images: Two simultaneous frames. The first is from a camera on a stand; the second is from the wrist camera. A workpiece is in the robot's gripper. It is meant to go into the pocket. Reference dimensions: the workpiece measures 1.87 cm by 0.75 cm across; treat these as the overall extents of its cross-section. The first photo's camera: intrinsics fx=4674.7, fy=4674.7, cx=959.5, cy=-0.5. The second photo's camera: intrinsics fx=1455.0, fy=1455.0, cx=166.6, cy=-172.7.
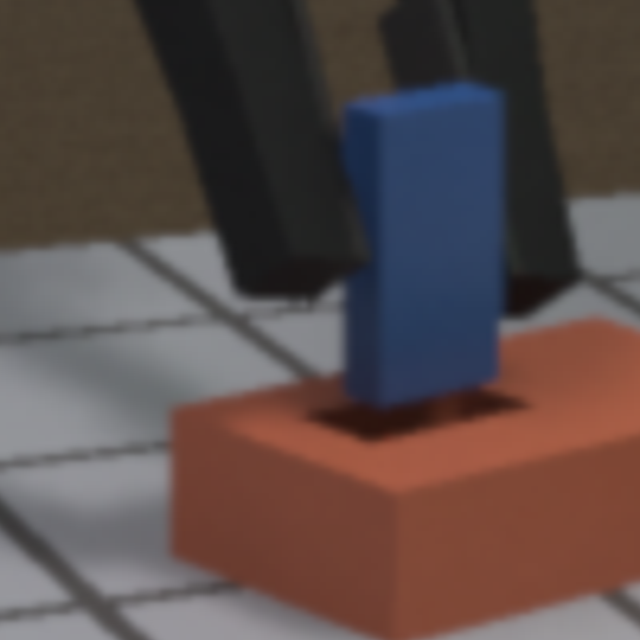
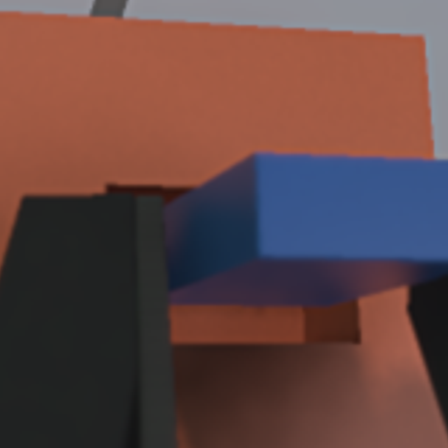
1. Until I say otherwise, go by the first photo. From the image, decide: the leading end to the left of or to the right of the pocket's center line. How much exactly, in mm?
0.5 mm right

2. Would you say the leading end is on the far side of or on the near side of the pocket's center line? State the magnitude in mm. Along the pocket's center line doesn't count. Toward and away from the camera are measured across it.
0.9 mm to the far side

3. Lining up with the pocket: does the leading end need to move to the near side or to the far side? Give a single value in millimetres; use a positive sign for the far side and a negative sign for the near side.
-0.9

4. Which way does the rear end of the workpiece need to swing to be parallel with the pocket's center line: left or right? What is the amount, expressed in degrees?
0°
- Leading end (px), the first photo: (421, 388)
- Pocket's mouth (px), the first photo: (417, 411)
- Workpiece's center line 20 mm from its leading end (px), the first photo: (422, 230)
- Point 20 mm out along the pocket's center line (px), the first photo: (419, 253)
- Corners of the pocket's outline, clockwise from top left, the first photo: (295, 416), (461, 380), (537, 405), (370, 444)
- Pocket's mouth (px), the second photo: (233, 263)
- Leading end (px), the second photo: (232, 265)
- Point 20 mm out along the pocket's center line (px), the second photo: (301, 236)
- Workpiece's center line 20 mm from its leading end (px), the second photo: (302, 237)
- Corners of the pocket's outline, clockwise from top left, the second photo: (104, 183), (352, 191), (361, 343), (104, 342)
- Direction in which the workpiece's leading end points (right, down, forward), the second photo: [-0.26, 0.38, 0.89]
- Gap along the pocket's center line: 2.7 mm
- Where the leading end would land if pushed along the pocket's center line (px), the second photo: (224, 268)
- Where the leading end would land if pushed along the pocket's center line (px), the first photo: (421, 409)

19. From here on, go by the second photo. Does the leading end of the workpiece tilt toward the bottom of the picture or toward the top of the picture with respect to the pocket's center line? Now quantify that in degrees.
0°

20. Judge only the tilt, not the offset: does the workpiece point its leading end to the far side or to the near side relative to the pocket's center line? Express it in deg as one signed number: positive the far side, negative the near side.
0

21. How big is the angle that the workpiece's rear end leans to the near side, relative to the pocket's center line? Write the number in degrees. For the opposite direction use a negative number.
0
